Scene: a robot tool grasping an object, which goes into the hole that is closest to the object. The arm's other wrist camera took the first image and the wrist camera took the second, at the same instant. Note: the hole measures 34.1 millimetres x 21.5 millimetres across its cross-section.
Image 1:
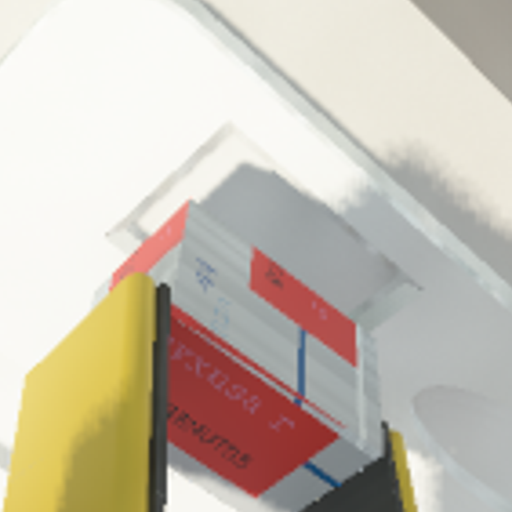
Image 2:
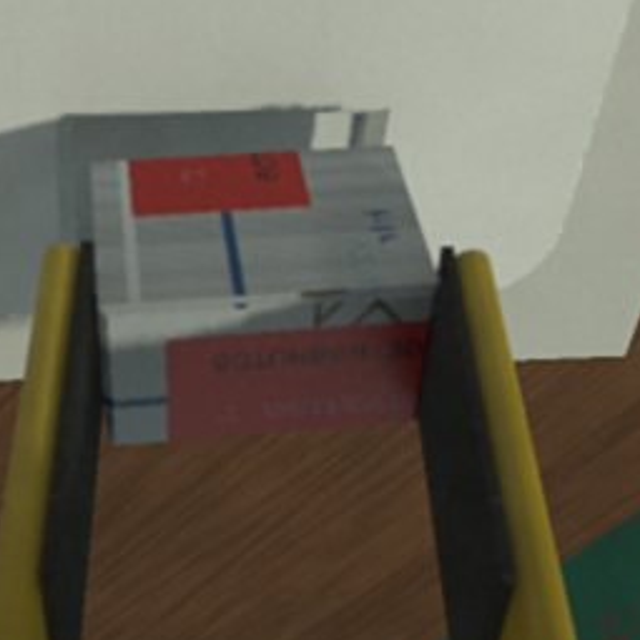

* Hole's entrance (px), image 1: (265, 264)
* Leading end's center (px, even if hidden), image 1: (236, 311)
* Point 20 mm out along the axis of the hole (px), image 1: (261, 356)
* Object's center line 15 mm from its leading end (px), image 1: (228, 385)
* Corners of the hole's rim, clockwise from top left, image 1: (123, 237), (229, 139), (405, 291), (295, 371)
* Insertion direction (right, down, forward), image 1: [0.08, -0.60, 0.80]
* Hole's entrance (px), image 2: (219, 196)
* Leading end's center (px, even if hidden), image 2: (240, 219)
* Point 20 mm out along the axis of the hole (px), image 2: (237, 317)
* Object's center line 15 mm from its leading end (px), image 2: (258, 313)
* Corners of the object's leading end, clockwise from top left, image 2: (98, 162), (383, 146), (368, 269), (106, 287)
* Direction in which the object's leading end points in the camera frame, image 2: [-0.12, -0.63, 0.76]
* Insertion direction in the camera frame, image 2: [-0.11, -0.64, 0.76]
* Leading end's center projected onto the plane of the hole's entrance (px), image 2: (232, 171)
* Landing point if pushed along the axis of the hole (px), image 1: (238, 274)
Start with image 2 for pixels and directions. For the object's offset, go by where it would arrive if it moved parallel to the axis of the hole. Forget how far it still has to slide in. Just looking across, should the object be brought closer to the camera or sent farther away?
farther away
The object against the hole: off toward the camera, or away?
toward the camera
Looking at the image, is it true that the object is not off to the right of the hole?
No
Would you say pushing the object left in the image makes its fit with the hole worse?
No
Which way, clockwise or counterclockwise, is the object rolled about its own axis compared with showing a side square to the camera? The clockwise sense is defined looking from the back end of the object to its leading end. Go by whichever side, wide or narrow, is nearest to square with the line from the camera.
Clockwise
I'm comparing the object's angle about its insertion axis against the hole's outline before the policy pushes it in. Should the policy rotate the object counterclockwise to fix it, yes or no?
No.
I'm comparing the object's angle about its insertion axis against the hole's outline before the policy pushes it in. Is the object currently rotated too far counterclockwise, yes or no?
Yes.
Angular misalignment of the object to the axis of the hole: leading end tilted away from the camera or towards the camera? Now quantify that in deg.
0 degrees
